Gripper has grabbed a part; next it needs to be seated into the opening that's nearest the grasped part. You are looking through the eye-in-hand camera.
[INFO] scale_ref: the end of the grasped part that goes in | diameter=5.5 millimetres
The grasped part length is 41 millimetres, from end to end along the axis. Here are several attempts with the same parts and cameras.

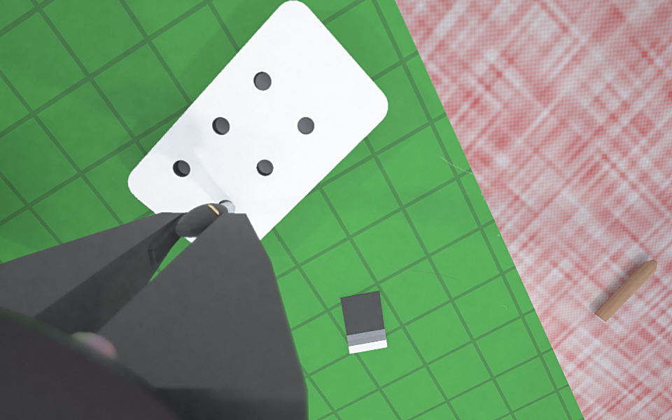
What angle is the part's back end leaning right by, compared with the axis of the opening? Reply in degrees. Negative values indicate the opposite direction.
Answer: -4

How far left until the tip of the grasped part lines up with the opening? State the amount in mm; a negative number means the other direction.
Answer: +1.2

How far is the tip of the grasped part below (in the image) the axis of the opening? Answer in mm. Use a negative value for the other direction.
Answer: 0.0

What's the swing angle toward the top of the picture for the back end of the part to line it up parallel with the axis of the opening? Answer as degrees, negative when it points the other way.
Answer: -8

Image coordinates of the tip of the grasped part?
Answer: (228, 208)

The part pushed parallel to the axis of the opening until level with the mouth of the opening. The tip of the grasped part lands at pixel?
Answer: (229, 207)

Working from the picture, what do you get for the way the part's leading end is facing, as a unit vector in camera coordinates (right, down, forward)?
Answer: [0.01, -0.16, 0.99]

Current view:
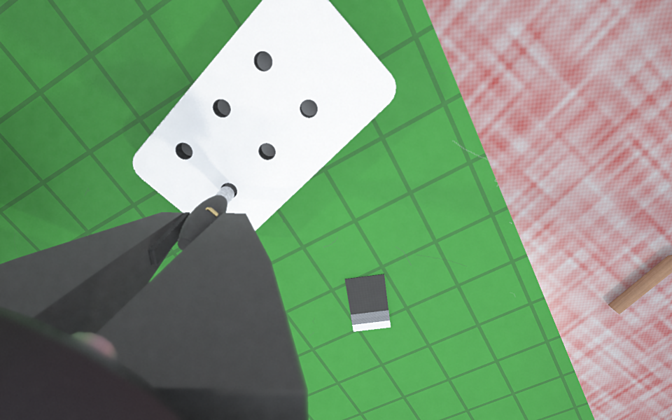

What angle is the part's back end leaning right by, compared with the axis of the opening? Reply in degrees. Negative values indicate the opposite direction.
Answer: 0

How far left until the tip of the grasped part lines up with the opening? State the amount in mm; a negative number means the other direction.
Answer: 0.0

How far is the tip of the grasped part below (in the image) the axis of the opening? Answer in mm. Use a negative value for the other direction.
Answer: 0.0

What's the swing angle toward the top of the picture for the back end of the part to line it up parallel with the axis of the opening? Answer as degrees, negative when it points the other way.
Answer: 0

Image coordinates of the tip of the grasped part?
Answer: (226, 193)

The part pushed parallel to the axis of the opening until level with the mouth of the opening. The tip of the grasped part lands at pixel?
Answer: (228, 190)

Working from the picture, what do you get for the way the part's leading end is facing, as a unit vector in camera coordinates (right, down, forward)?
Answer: [0.01, -0.40, 0.92]

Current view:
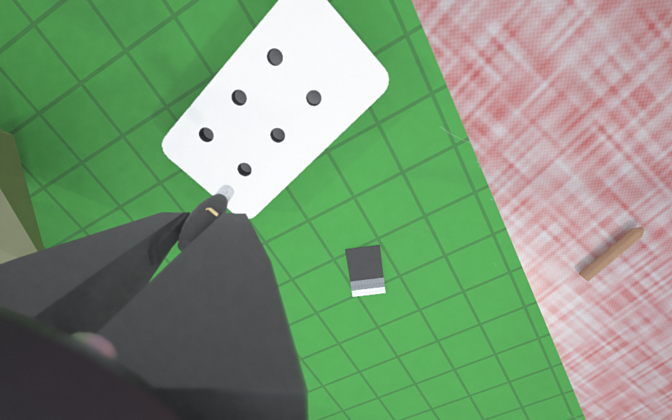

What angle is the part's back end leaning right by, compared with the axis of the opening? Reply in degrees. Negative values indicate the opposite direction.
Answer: 0

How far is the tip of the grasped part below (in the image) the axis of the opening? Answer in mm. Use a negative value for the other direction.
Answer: -0.2

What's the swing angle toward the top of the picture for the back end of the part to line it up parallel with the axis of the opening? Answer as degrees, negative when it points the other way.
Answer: 0

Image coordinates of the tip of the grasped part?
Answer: (227, 191)

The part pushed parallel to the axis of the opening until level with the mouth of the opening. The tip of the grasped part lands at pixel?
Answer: (244, 169)

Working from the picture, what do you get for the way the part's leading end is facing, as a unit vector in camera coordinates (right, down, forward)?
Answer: [0.01, -0.42, 0.91]

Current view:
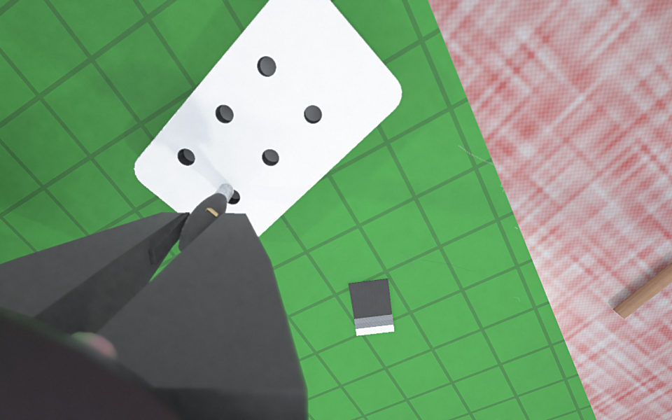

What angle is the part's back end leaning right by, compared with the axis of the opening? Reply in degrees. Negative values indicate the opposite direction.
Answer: 0

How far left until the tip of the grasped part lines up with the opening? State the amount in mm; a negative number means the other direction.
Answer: -1.6

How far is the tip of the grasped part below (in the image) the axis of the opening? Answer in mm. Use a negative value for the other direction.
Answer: -2.7

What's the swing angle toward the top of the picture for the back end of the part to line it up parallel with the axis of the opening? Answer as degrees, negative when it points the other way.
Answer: +2

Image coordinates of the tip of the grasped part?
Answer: (226, 190)

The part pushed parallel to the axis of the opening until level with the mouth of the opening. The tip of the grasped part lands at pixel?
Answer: (226, 189)

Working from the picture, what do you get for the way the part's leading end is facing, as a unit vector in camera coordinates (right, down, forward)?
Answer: [0.01, -0.44, 0.90]

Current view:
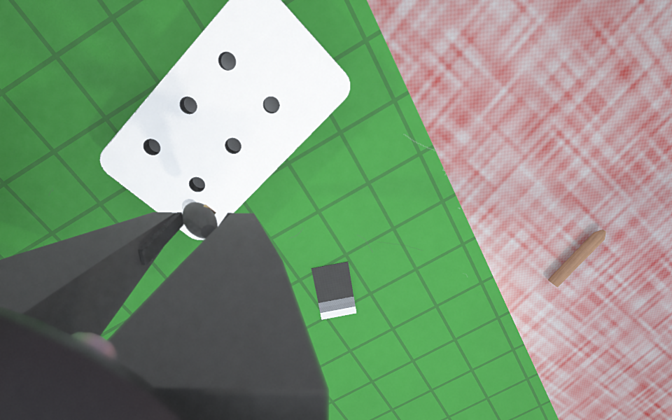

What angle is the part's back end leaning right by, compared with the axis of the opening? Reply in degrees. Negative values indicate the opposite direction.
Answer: +22

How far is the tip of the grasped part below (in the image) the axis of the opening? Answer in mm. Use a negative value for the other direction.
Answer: +4.4

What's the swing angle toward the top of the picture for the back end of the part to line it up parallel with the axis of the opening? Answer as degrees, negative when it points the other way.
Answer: -8

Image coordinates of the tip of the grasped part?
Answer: (189, 206)

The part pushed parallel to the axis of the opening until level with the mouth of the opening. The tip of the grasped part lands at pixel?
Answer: (198, 195)

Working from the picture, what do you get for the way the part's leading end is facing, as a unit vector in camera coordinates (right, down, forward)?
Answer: [-0.46, -0.20, 0.87]

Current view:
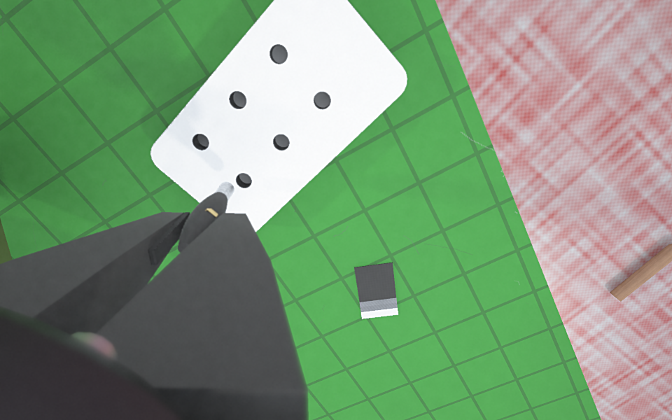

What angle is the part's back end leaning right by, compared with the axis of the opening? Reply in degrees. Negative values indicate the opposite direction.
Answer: -1

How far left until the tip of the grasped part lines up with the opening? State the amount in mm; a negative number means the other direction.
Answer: -4.1

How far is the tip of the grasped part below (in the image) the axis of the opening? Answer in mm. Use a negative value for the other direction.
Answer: +0.1

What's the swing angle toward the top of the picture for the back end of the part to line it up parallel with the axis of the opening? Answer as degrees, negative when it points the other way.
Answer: +4

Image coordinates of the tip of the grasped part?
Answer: (227, 188)

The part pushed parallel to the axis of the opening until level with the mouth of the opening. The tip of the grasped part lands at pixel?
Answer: (233, 180)

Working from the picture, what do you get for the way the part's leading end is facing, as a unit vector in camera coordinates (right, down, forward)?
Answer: [0.02, -0.47, 0.88]

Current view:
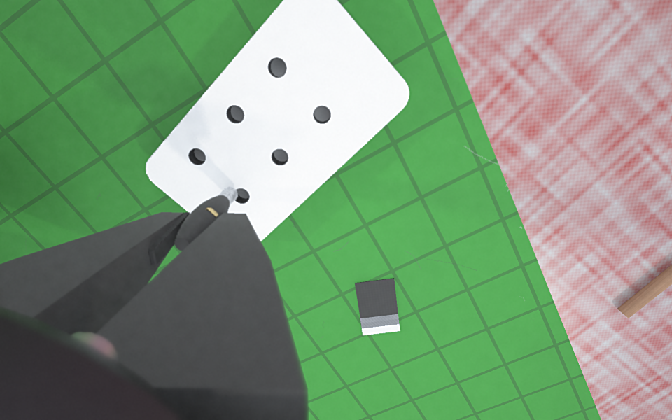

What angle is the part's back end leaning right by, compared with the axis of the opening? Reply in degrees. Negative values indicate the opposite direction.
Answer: -3

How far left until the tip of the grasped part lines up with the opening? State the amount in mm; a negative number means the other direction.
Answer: -3.2

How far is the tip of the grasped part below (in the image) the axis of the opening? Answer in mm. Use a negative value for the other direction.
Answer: -1.8

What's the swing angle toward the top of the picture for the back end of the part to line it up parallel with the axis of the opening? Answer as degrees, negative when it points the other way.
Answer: 0

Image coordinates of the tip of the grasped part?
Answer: (230, 193)

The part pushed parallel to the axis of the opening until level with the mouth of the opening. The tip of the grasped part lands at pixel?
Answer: (232, 191)

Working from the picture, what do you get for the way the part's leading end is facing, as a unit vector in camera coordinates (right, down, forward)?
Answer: [0.06, -0.39, 0.92]

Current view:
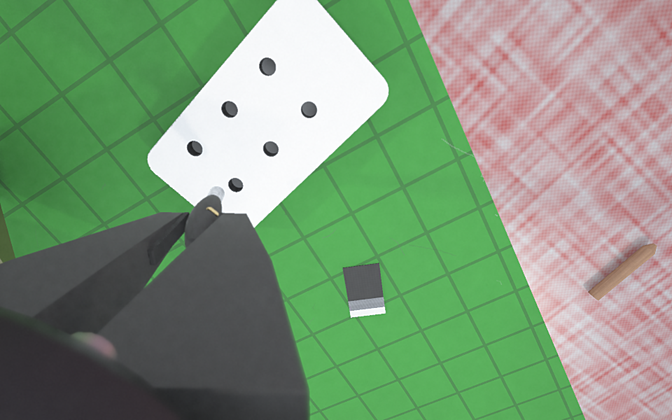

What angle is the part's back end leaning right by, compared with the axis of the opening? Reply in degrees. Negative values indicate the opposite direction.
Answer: +8

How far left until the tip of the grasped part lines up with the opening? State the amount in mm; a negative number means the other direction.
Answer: -2.7

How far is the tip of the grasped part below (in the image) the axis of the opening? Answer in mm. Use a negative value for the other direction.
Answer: -2.2

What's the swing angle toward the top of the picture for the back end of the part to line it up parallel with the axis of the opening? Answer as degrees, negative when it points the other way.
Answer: 0

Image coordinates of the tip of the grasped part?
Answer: (217, 192)

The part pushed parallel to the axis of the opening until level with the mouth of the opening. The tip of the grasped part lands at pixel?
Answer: (228, 179)

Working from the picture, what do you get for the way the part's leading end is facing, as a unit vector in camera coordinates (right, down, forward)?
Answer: [-0.13, -0.40, 0.91]
